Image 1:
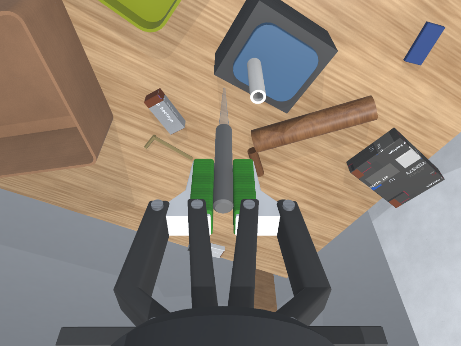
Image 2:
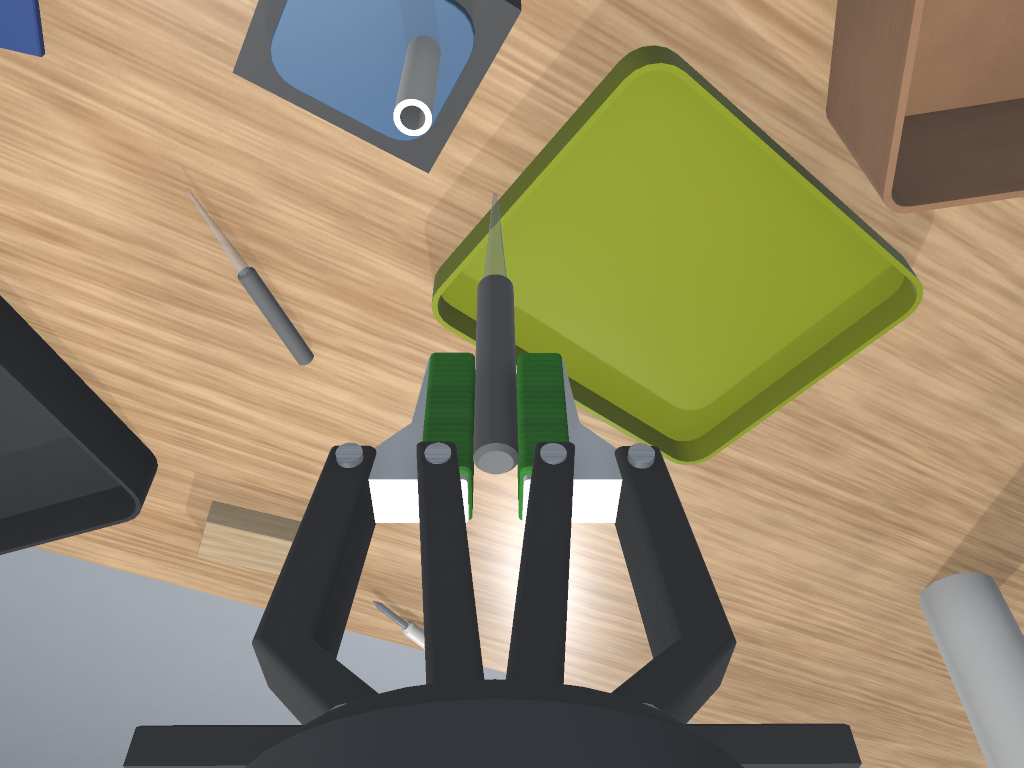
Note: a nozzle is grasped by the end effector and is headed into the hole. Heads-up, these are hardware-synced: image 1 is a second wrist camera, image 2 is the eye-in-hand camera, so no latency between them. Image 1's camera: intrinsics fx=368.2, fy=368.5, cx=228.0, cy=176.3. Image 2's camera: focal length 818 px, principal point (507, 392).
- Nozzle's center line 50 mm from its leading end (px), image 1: (223, 138)
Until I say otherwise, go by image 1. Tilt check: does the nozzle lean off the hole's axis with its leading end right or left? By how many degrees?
0 degrees
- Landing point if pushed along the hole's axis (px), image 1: (224, 76)
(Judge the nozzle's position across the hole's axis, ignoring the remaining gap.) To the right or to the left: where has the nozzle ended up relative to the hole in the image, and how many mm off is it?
To the left, 20.9 mm
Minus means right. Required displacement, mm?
-20.9 mm
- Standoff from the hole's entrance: 15.3 mm
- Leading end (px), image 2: (495, 195)
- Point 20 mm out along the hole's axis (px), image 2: (406, 152)
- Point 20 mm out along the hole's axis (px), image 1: (260, 113)
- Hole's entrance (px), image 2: (412, 117)
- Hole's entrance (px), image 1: (258, 96)
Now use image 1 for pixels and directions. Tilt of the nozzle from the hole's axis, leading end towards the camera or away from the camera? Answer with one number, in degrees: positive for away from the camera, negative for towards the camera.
0
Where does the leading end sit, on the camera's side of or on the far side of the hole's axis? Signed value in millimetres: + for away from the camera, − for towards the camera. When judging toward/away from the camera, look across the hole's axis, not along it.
-16.6
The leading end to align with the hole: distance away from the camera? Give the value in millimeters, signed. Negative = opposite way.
16.6
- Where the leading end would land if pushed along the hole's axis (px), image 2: (495, 167)
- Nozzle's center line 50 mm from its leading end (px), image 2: (495, 307)
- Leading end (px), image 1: (224, 88)
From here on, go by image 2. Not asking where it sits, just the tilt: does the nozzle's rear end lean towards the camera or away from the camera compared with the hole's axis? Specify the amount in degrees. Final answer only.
0 degrees
